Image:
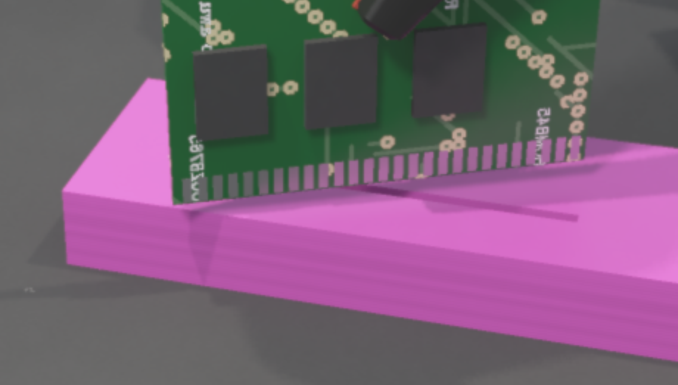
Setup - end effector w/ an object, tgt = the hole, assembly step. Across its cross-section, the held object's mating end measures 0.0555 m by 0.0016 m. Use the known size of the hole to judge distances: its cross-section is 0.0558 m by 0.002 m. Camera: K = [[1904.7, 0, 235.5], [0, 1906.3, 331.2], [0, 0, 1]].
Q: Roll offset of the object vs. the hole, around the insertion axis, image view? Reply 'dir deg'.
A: ccw 26.6
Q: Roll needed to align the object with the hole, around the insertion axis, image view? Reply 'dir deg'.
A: cw 26.6
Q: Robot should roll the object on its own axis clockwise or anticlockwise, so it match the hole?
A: clockwise
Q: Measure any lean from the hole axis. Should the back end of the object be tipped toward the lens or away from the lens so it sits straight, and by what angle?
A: Away from the lens, 2.8°
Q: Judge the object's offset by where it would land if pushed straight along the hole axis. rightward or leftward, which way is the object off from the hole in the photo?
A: rightward
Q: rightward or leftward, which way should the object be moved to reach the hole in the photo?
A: leftward
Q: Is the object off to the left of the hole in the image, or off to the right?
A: It's off to the right.
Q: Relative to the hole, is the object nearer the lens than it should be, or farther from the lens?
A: Nearer
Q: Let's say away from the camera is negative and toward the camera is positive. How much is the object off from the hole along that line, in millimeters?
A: +2.5 mm
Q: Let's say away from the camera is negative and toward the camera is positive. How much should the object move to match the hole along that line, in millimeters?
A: -2.5 mm
